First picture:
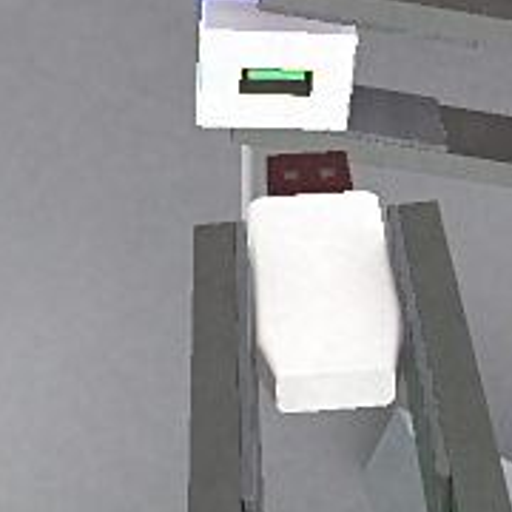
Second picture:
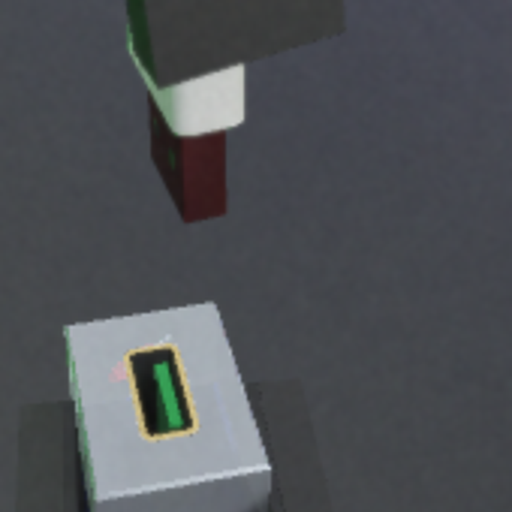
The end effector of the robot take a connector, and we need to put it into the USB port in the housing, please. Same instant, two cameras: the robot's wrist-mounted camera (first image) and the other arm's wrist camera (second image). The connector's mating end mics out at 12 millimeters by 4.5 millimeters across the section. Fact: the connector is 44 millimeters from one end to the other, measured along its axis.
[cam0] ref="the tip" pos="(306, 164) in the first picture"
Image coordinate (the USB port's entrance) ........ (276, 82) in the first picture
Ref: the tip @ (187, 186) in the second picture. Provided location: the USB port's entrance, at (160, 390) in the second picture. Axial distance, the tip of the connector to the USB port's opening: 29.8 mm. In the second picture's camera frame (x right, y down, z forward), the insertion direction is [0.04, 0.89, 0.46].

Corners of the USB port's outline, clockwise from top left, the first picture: (240, 67), (314, 69), (311, 96), (238, 94)
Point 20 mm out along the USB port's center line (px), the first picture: (284, 147)
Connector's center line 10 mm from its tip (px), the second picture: (184, 103)
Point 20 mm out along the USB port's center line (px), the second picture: (152, 252)
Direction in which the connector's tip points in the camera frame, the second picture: [0.04, 0.89, 0.46]
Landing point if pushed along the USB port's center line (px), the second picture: (196, 400)
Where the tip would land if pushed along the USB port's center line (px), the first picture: (291, 63)

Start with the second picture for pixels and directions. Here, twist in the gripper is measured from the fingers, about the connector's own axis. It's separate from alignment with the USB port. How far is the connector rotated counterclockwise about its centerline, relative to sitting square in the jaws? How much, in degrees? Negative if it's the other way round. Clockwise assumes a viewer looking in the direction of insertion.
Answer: -3.4

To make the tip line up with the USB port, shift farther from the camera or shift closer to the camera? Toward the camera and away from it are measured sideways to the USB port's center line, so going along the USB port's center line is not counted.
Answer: Farther

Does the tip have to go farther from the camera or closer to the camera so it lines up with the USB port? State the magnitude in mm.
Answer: Farther, 1.7 mm

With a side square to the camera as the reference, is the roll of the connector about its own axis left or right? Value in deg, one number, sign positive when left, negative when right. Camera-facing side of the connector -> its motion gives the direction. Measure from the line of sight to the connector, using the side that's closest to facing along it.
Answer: -16.1

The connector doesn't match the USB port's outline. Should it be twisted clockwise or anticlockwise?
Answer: clockwise

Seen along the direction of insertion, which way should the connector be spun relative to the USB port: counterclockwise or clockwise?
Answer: It should be spun clockwise.

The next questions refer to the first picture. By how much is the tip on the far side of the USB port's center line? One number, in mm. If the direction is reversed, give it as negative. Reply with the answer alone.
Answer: -3.1

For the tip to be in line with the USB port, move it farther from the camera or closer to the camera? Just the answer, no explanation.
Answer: Farther
